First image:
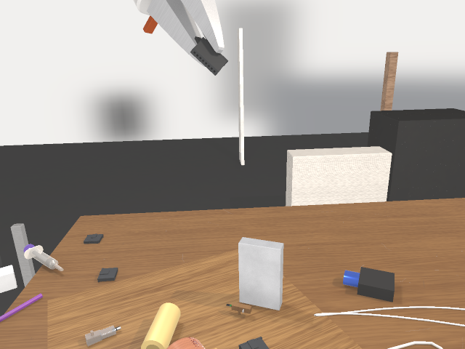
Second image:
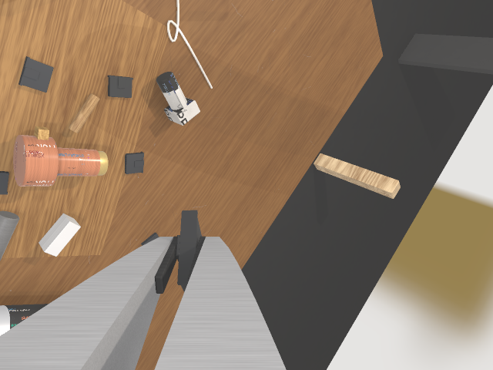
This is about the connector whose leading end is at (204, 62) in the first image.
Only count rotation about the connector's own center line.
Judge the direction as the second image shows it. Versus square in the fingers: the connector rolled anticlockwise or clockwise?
Anticlockwise
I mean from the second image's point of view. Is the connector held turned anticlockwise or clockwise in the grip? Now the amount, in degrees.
3.4° anticlockwise
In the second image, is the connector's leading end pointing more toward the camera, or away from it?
Away
